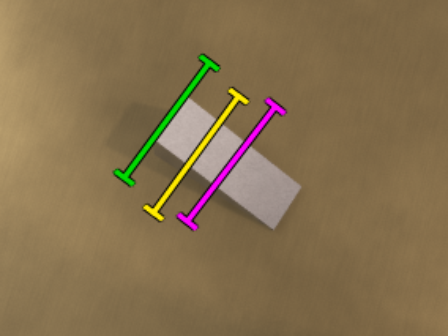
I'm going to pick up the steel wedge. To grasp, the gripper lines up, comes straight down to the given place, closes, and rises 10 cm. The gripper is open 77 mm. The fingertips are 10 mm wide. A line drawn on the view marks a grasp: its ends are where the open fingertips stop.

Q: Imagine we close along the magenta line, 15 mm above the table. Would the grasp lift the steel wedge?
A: Yes.
